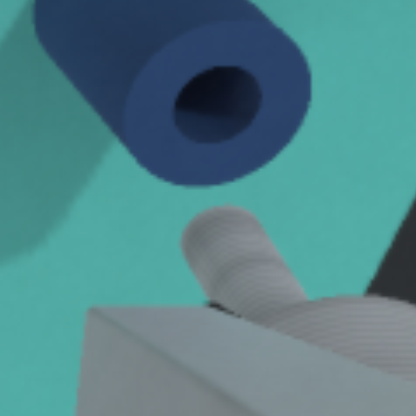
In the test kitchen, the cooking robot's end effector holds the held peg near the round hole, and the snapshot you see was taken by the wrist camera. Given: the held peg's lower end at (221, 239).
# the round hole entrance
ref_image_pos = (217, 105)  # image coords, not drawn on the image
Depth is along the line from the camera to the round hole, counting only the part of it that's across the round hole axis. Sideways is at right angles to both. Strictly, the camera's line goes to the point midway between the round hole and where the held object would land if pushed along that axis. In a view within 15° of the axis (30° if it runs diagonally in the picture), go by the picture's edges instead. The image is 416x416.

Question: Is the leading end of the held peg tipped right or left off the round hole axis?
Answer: right
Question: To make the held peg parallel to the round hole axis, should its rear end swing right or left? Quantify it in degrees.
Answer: right, 4.5 degrees
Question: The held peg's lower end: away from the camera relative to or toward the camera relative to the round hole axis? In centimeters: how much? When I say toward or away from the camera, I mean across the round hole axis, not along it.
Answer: away, 0.3 cm
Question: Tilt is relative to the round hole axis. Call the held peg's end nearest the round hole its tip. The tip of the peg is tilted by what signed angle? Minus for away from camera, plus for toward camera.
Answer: -4.9°
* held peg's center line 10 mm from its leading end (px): (271, 322)
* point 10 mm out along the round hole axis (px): (286, 178)
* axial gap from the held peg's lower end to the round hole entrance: 0.6 cm
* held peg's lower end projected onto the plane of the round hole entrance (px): (179, 190)
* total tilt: 6.7 degrees
